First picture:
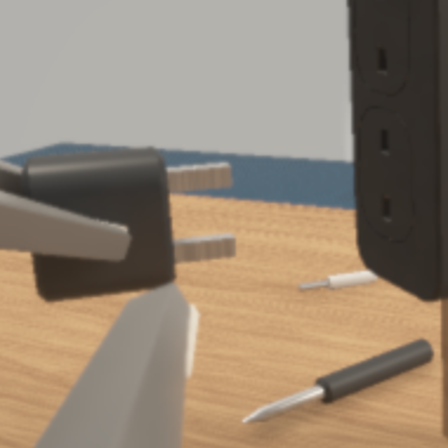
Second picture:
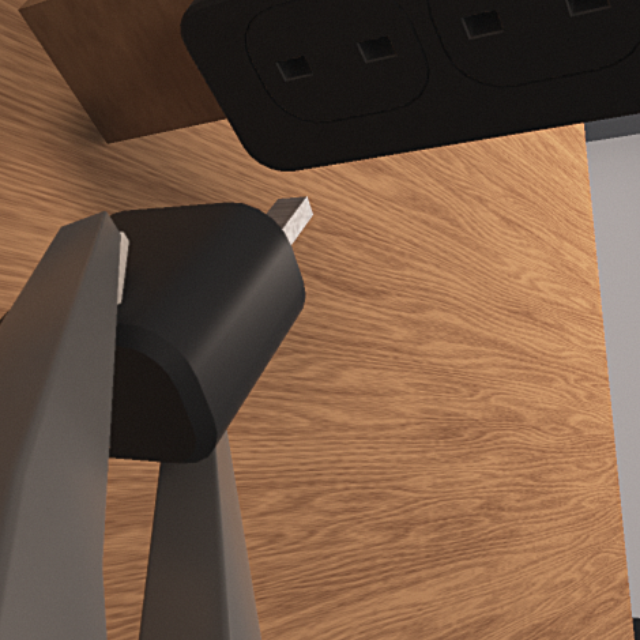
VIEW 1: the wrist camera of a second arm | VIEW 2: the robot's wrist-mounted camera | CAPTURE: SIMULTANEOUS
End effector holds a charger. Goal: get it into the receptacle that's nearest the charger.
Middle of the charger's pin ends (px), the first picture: (232,210)
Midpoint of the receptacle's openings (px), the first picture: (384,174)
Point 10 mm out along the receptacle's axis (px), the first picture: (357,179)
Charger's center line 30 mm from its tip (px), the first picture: (129,220)
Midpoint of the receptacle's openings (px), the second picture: (334,59)
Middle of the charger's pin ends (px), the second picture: (247,209)
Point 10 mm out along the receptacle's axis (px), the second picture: (322,83)
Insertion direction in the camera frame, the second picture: [0.32, -0.63, 0.71]
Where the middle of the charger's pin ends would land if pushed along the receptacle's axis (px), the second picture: (321,62)
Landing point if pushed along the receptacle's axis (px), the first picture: (385,185)
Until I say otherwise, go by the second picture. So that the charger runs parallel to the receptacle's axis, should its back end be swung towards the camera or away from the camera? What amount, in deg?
Away, 8 deg
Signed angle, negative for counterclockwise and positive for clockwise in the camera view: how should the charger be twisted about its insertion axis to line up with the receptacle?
-4°
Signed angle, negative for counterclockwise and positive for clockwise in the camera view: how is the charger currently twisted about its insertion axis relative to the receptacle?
4°
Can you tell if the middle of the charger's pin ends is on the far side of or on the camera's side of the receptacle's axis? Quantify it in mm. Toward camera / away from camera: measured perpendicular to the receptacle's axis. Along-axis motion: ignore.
Far side, 2.6 mm
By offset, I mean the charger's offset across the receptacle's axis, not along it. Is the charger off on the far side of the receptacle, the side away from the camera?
Yes
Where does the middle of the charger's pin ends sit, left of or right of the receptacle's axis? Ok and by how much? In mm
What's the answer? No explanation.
Left, 2.5 mm
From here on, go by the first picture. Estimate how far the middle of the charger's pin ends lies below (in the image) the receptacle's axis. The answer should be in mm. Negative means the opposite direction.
+3.5
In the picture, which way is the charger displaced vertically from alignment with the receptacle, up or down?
Down
